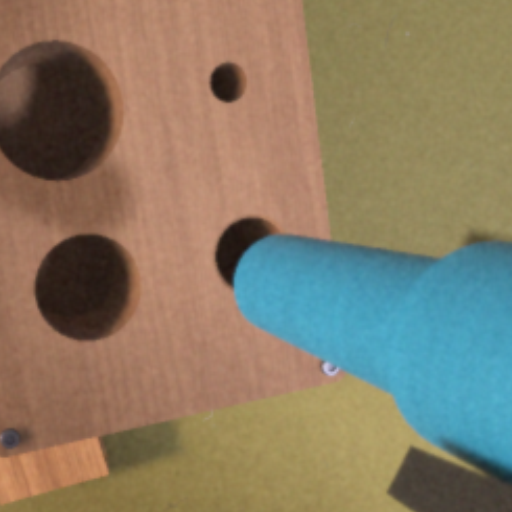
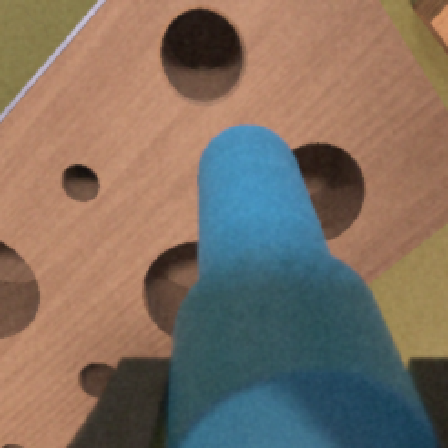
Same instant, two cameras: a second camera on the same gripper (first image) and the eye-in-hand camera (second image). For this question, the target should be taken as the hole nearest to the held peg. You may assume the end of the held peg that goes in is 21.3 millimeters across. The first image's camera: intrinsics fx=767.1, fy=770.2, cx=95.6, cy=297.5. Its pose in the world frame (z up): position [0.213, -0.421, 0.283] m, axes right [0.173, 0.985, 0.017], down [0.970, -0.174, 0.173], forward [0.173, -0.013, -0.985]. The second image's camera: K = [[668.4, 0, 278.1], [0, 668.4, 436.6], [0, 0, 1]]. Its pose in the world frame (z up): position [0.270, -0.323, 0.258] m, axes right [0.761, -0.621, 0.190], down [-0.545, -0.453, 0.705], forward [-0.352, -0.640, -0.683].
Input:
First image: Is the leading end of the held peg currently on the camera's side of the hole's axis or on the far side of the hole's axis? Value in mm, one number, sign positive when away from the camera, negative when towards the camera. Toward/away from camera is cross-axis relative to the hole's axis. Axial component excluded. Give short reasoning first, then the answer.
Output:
Tip at (277, 282), hole at (252, 254)
Gap along the axis ≈ 55.3 mm
Pushed straight in, it lands at (201, 258)
Its miss has a component of 47.6 px towards the camera
Scale that way ≈ 3.31 px/mm
Offset = 47.6 / 3.31 = 14.4 mm
Answer: -14.4
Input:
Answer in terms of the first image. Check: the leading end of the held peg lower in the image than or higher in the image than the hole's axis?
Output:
Lower
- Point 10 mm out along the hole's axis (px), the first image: (265, 258)
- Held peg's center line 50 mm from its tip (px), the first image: (406, 323)
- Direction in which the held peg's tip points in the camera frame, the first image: [-0.16, -0.15, 0.98]
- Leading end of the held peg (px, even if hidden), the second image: (247, 175)
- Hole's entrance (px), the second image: (202, 57)
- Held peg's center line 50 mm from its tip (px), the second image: (266, 281)
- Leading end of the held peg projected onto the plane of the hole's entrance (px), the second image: (235, 109)
